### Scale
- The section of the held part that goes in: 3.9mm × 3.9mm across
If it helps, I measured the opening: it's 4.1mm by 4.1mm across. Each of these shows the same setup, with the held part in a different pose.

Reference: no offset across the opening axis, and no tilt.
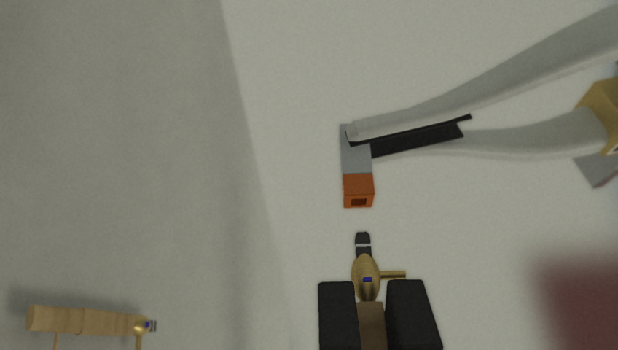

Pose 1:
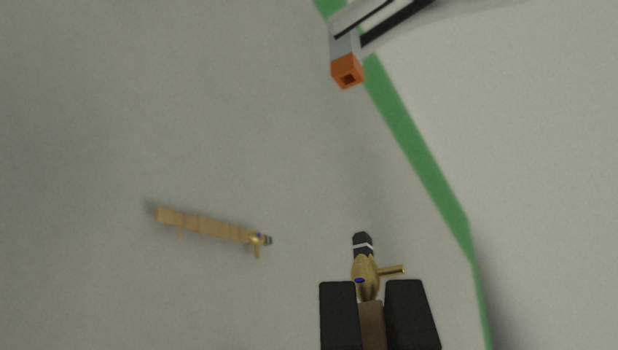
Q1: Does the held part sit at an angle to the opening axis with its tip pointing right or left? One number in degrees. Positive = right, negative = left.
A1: 0.0
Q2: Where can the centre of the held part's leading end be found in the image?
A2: (361, 233)
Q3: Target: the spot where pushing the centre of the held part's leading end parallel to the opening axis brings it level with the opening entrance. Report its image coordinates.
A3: (347, 79)

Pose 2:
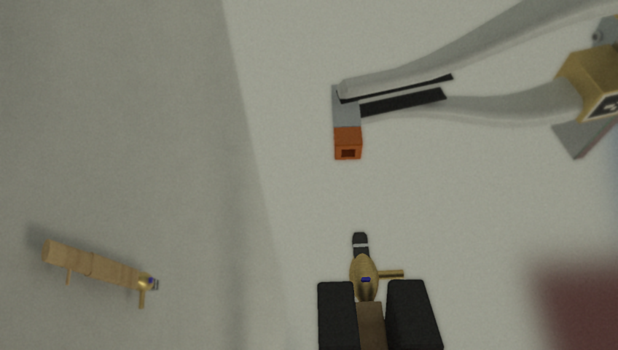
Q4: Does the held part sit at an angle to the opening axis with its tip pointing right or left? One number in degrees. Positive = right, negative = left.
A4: -1.4
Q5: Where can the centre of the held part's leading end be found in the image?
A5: (358, 233)
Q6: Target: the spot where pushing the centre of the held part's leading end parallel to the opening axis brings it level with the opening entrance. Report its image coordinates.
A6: (351, 151)

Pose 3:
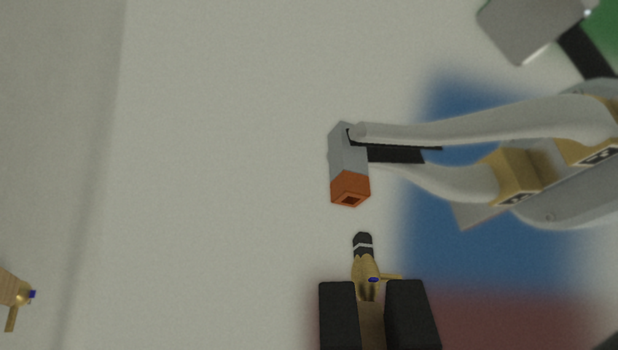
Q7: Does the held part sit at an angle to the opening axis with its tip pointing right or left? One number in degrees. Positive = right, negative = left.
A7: 0.0
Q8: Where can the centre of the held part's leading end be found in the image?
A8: (361, 233)
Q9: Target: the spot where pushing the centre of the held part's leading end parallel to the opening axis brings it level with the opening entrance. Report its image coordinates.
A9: (358, 198)
